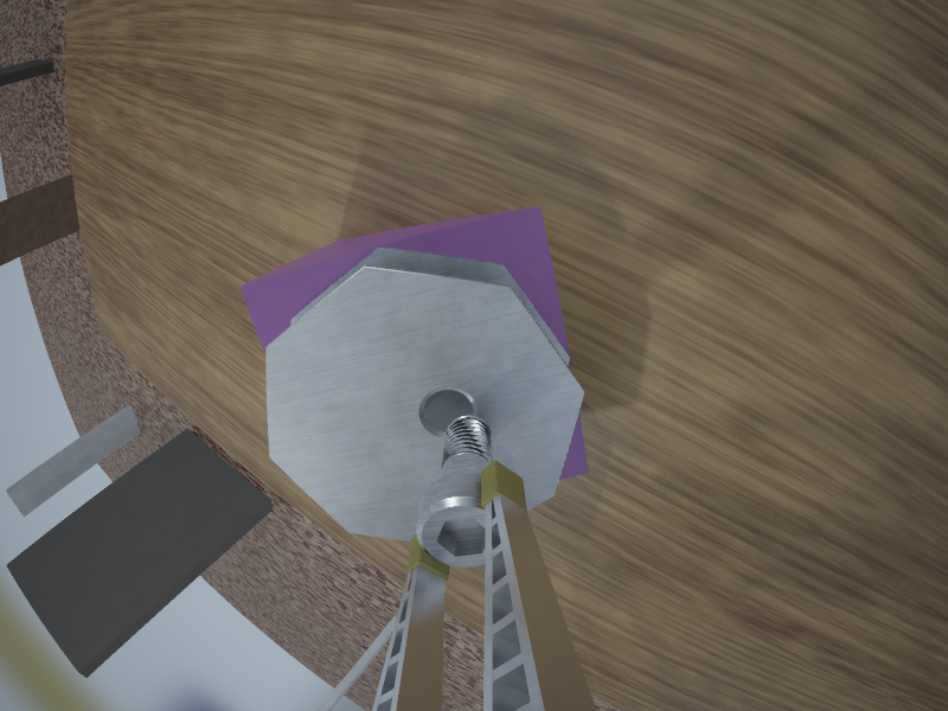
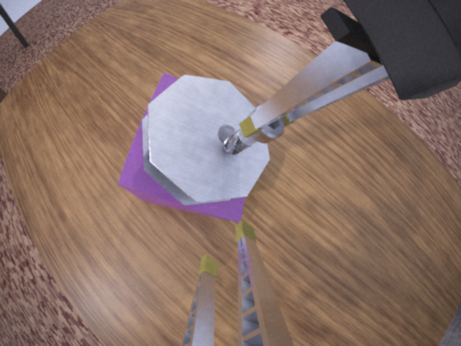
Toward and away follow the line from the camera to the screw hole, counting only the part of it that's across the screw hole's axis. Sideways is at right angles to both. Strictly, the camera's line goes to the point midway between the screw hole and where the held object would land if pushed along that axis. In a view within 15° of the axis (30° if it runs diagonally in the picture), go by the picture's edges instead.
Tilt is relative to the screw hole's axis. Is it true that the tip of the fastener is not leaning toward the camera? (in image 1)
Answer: Yes
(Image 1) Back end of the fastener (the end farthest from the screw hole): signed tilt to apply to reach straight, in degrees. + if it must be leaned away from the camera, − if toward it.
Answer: 2°
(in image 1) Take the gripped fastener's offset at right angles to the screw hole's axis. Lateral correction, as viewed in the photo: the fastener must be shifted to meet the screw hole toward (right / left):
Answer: Left
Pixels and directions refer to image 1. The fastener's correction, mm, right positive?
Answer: -8.9 mm
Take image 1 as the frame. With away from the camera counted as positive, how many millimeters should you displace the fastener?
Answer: -9.1 mm
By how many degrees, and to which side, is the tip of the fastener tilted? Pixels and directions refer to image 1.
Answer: 2° to the right
